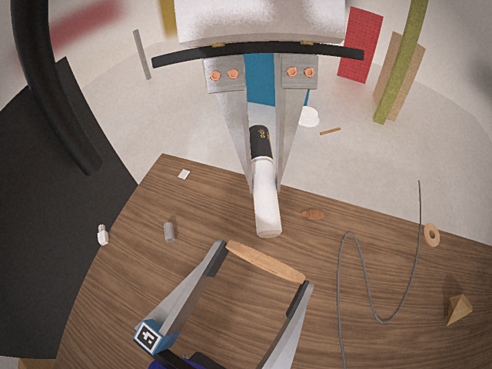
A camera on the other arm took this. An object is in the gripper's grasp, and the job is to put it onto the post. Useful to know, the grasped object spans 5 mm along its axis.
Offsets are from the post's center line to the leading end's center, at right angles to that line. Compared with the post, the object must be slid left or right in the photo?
Right
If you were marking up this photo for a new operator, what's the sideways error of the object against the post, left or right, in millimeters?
Left, 3 mm
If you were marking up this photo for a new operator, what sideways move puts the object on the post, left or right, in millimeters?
Right, 3 mm
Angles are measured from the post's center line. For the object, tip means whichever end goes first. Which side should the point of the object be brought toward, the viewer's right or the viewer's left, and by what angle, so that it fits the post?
The viewer's left, 32°
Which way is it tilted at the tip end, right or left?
right
